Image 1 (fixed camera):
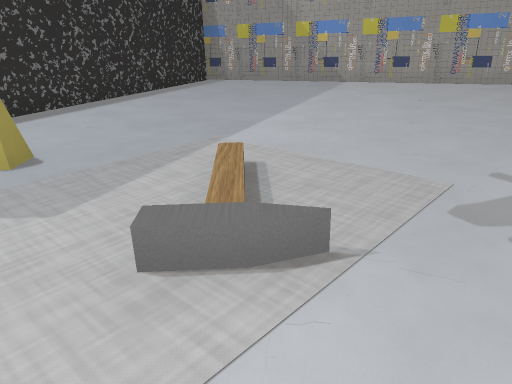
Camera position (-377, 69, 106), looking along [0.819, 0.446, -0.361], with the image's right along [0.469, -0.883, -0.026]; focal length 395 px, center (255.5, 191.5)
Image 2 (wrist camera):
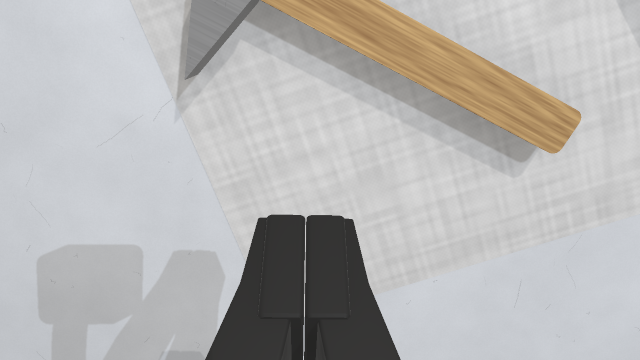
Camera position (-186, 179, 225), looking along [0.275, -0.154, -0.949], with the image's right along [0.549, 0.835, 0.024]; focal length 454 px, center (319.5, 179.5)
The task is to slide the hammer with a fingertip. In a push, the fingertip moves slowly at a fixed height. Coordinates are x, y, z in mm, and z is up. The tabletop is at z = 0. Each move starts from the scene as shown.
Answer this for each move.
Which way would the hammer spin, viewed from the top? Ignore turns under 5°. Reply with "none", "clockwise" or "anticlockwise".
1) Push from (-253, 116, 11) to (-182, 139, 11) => anticlockwise
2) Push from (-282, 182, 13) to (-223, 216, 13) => clockwise
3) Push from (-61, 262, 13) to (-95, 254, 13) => none
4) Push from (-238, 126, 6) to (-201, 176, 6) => anticlockwise
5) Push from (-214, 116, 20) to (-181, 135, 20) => anticlockwise
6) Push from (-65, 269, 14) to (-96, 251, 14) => none
